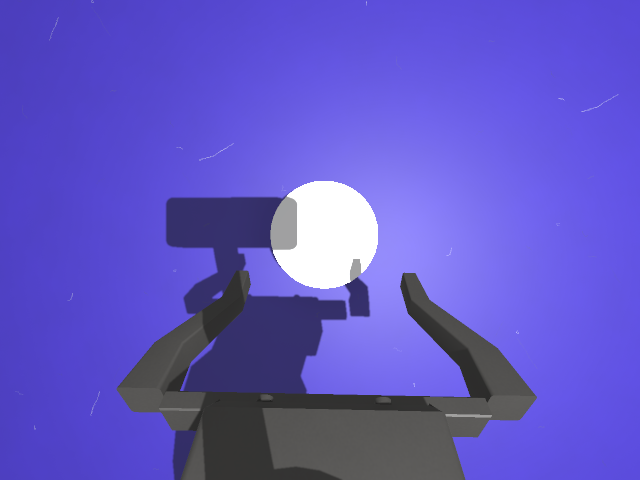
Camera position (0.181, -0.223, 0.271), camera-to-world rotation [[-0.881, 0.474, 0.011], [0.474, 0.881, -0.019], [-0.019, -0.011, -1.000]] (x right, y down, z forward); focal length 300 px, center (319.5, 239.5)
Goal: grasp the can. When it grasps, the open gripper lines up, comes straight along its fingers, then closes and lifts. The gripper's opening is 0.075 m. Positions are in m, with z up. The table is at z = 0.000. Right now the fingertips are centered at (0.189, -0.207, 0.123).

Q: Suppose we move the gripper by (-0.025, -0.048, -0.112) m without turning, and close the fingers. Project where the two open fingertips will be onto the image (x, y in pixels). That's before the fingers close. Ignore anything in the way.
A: (281, 201) and (367, 202)

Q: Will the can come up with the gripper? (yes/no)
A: no
